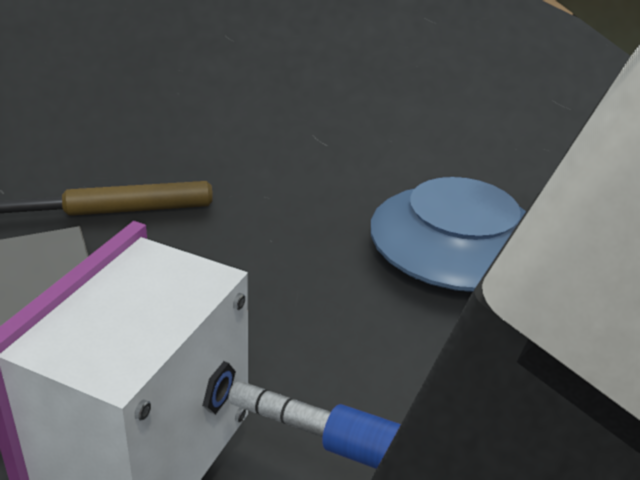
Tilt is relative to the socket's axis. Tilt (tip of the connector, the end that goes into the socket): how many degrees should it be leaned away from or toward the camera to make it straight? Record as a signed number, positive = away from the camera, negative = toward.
-10°
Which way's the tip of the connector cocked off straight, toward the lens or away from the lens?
Away
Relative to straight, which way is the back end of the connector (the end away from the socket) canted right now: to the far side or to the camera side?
Camera side
